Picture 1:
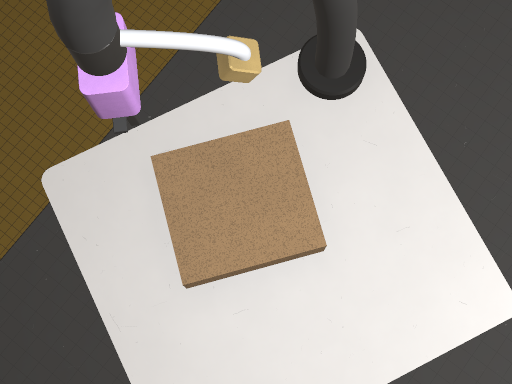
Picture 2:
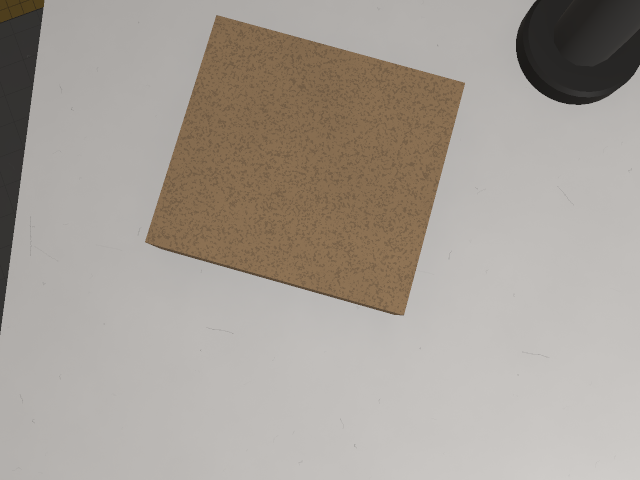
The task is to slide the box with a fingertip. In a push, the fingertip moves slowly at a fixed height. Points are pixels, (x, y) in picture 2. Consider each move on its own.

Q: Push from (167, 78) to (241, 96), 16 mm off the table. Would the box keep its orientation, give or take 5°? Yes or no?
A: No

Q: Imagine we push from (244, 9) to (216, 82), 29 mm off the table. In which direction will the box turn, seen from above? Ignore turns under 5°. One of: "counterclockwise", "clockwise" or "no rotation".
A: counterclockwise

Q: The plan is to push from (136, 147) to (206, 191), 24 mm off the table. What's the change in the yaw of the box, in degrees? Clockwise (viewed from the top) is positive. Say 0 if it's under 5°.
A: -8

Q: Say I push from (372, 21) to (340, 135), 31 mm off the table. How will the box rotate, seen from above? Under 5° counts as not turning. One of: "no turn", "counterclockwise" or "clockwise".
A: clockwise

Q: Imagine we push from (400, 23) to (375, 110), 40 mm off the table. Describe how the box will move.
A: It slides, and turns clockwise by about 10° (seen from above).

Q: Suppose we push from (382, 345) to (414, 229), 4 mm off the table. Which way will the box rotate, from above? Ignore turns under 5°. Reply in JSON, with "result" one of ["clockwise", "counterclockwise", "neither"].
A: {"result": "counterclockwise"}
